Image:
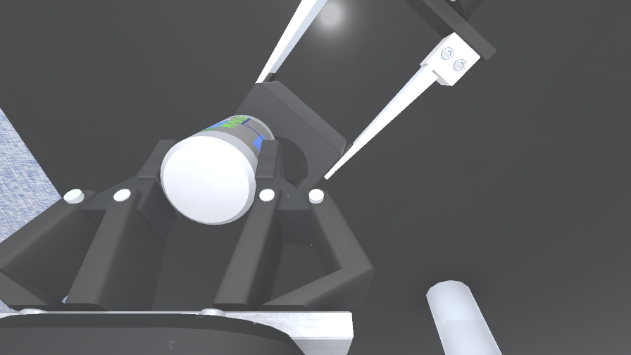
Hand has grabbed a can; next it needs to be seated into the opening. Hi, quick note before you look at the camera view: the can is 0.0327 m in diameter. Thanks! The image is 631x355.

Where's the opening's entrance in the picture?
(277, 167)
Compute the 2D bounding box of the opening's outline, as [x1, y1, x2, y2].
[248, 136, 308, 195]
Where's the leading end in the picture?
(245, 146)
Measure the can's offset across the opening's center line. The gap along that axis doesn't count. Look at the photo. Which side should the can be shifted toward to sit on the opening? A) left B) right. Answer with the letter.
B
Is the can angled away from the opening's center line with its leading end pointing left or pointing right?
Left
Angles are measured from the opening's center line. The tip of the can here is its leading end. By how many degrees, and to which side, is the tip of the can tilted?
11° to the left
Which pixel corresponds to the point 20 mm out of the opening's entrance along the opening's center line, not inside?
(264, 180)
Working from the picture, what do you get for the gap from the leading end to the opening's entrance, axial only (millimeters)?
5.1 mm
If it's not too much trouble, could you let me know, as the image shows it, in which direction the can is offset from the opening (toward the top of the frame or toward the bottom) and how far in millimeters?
Toward the top of the frame, 12.2 mm
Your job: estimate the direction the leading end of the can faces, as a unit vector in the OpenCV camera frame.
[0.00, -0.34, 0.94]
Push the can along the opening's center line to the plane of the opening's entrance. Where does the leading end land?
(249, 143)
